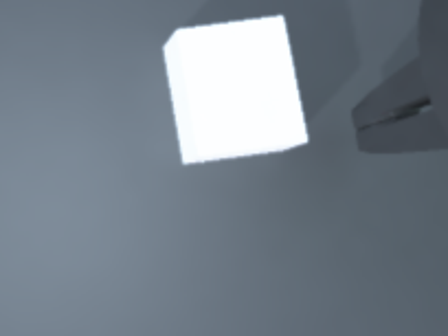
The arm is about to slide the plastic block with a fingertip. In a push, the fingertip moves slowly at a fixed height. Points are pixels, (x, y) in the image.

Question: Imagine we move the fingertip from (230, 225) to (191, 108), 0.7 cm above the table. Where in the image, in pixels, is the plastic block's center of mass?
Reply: (231, 92)

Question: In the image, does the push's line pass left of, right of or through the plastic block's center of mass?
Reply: Left of it

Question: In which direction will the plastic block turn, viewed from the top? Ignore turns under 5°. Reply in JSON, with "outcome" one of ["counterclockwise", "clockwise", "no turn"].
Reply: {"outcome": "clockwise"}
